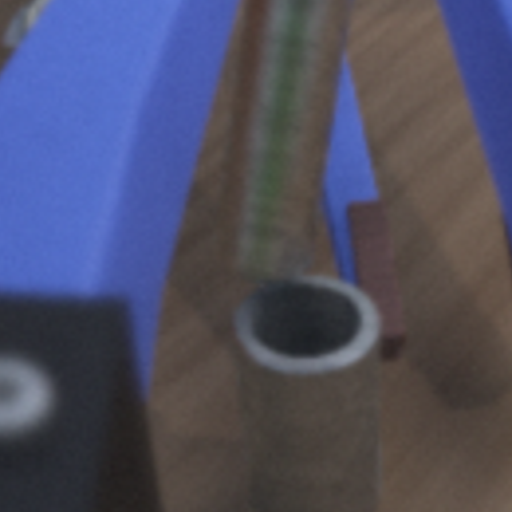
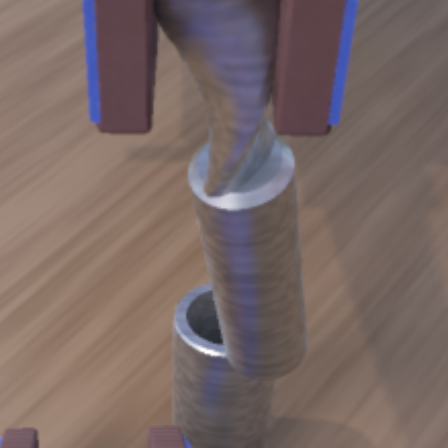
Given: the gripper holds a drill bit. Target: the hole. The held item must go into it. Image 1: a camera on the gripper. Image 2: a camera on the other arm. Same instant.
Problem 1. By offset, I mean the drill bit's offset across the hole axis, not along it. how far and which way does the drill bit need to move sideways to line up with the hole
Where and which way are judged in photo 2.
6 mm left

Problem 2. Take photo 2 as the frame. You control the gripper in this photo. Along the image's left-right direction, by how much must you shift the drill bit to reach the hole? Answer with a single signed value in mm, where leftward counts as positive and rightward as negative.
+6 mm

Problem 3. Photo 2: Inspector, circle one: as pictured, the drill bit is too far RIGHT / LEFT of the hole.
Right

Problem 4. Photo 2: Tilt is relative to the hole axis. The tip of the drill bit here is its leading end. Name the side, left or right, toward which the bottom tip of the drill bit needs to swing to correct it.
left

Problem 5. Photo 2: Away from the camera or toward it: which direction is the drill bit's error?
Toward the camera.

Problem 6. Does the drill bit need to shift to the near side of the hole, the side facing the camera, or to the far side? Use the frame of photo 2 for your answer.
far

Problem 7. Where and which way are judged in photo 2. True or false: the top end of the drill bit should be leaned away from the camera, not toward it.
True

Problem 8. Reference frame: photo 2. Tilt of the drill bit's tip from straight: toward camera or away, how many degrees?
Away, 14°

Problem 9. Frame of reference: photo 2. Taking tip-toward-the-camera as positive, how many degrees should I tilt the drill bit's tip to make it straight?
14 degrees
